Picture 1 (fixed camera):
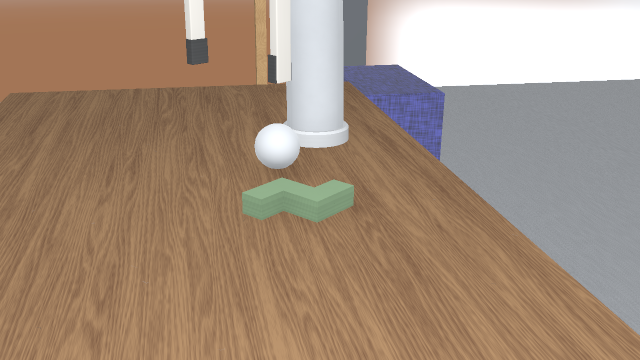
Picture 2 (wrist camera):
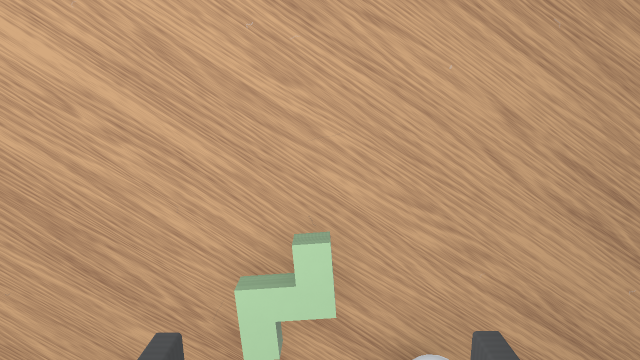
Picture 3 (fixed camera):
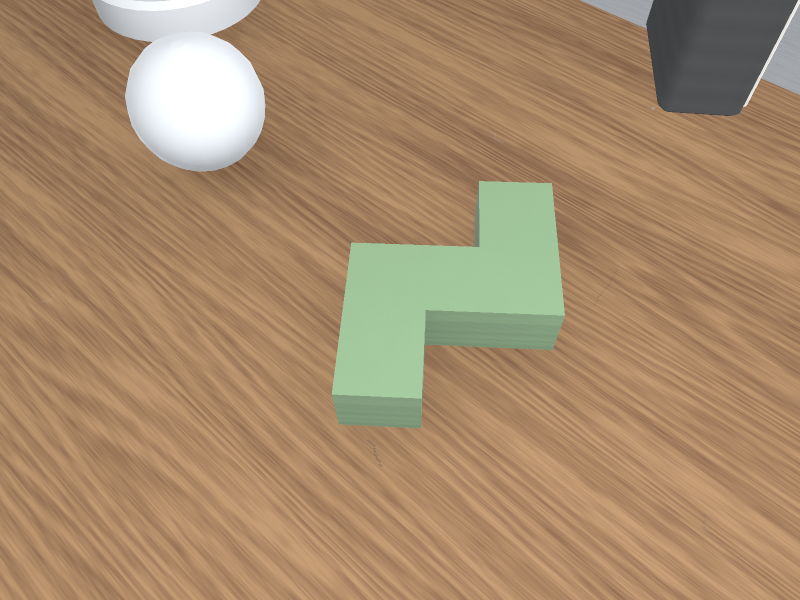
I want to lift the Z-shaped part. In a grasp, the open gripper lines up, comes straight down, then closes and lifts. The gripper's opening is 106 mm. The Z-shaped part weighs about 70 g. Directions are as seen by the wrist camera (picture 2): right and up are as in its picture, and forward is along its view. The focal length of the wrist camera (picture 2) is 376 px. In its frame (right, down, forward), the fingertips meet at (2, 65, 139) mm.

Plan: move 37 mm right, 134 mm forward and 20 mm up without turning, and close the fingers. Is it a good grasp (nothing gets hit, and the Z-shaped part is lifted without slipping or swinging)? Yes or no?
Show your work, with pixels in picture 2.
Open fingertips: (301, 241) and (448, 240)
Their height above the table: 8 mm
Way in: a finger hits the Z-shaped part at (298, 261).
Answer: No

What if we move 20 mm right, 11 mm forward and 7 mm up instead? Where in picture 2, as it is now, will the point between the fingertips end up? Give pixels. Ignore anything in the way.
(376, 324)

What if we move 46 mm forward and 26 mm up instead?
(325, 258)
